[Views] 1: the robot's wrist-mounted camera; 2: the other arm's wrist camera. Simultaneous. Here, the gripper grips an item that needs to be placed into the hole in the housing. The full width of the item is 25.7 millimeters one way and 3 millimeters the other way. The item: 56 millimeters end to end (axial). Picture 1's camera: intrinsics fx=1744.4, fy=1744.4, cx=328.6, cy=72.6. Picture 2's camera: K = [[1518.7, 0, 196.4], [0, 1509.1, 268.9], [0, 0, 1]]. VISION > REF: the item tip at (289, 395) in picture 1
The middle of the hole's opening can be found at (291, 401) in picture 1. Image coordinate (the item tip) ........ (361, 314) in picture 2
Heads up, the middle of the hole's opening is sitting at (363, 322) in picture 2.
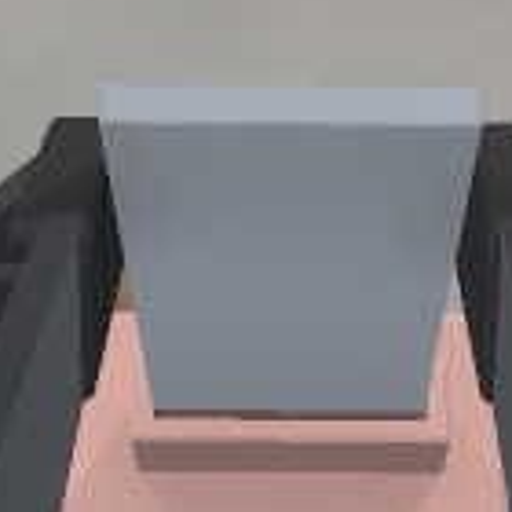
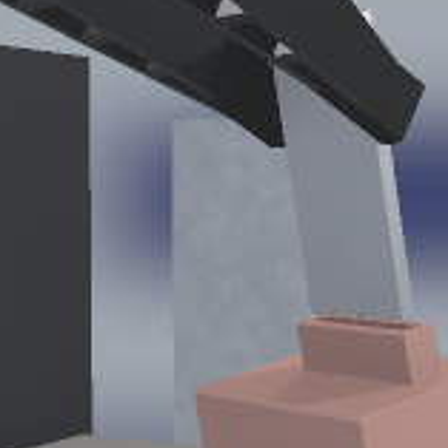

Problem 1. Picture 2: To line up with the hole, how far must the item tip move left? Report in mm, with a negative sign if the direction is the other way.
-0.1
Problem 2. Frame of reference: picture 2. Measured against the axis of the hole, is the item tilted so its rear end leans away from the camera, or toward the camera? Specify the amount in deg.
0°
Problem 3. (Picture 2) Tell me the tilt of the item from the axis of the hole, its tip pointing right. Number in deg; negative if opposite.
0
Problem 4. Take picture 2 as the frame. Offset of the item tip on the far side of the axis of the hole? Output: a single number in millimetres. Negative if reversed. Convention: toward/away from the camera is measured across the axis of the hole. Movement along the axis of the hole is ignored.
0.1
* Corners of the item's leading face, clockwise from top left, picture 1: (155, 379), (423, 381), (424, 412), (153, 410)
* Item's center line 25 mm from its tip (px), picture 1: (289, 290)
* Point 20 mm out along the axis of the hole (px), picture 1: (292, 321)
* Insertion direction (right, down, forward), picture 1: [-0.02, 0.51, 0.86]
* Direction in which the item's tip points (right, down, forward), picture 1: [-0.02, 0.51, 0.86]
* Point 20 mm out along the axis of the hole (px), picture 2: (347, 219)
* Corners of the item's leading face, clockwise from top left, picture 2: (311, 312), (322, 308), (414, 317), (402, 321)
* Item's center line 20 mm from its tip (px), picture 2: (345, 211)
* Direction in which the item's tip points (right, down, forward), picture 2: [0.16, 0.97, 0.17]
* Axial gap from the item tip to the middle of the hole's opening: 1.5 mm
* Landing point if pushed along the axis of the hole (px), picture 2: (362, 322)
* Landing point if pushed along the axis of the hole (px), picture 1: (289, 401)
